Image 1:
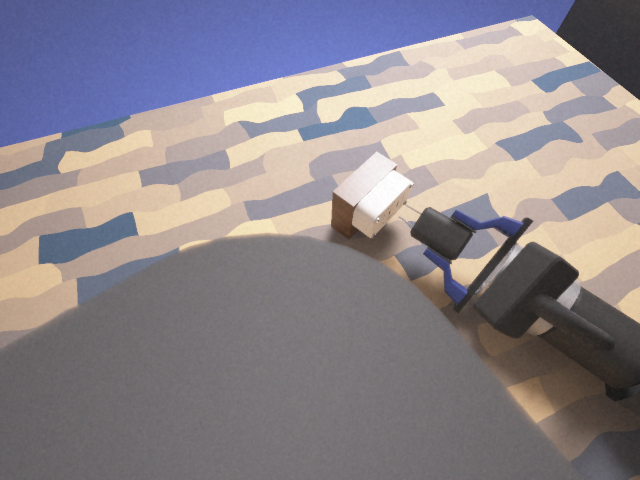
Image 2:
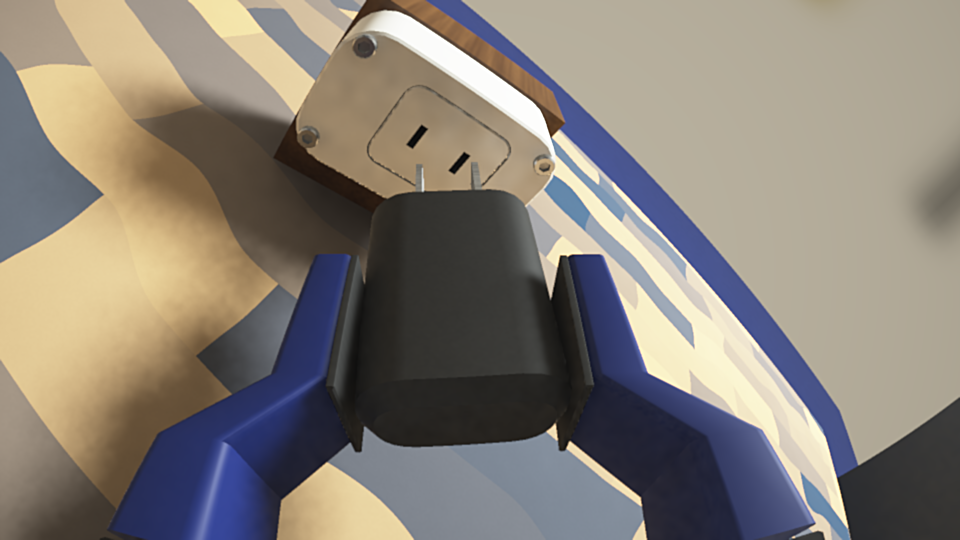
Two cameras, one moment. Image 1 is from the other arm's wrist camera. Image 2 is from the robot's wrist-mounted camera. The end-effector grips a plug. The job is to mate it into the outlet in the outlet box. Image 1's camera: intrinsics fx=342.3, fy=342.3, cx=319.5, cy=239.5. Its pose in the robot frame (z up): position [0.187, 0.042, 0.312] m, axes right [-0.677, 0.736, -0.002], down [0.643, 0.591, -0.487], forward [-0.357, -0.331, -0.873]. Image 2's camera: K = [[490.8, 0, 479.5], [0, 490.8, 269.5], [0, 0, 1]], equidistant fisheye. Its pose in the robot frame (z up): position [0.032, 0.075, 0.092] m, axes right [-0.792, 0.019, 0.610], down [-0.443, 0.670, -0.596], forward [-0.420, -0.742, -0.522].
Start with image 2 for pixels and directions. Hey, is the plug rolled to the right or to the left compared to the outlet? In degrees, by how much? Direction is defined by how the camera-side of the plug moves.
left, 36 degrees
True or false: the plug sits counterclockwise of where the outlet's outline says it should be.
True.
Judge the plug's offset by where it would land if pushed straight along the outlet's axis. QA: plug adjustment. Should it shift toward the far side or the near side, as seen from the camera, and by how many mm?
Near side, 1.6 mm
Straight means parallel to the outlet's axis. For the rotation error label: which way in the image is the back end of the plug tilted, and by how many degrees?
Right, 4°
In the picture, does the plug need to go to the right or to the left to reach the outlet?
It needs to go to the left.
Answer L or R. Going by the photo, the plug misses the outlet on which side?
R
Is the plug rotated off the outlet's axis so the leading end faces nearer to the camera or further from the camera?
nearer
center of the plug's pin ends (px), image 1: (402, 211)
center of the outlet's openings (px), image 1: (393, 208)
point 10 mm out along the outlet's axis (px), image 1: (402, 214)
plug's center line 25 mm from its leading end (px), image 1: (425, 224)
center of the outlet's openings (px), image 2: (438, 150)
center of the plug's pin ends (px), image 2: (446, 173)
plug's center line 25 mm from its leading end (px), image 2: (451, 244)
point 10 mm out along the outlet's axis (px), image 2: (436, 170)
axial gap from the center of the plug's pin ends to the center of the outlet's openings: 8.1 mm
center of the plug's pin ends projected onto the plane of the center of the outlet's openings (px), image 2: (448, 156)
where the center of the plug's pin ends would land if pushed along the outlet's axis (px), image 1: (395, 206)
